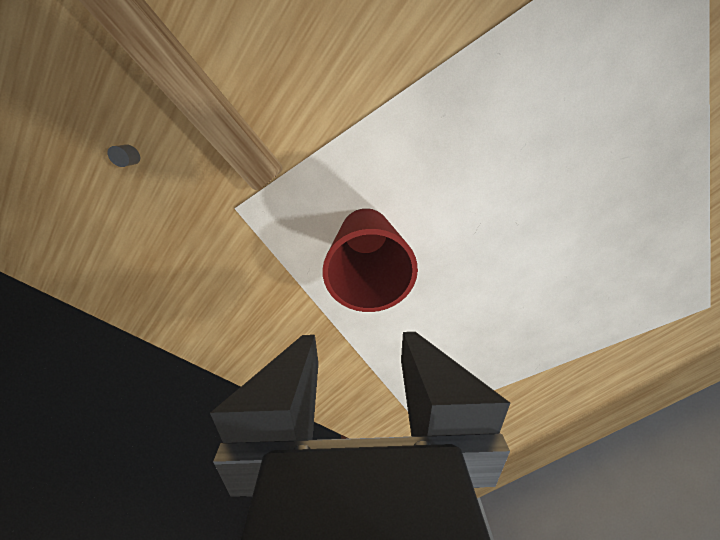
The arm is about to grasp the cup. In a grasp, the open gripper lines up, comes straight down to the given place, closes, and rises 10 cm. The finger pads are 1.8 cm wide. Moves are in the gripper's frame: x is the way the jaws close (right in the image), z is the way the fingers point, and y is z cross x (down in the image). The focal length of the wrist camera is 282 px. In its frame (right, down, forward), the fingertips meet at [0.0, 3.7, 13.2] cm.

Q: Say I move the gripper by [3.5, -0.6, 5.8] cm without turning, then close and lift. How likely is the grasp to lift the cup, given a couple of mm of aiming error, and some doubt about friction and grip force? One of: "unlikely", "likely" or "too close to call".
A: too close to call

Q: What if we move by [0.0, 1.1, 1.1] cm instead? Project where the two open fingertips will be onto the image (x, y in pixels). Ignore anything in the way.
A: [321, 348] and [397, 346]

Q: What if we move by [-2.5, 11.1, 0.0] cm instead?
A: [294, 474] and [355, 472]

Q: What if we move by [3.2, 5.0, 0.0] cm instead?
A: [382, 414] and [454, 412]

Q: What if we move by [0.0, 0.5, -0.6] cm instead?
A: [316, 366] and [403, 363]

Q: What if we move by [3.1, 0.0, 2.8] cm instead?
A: [377, 310] and [449, 308]

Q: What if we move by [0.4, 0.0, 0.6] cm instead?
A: [325, 339] and [407, 336]

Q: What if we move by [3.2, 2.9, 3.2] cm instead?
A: [378, 345] and [443, 343]

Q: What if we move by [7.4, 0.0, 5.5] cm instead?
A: [441, 283] and [503, 281]
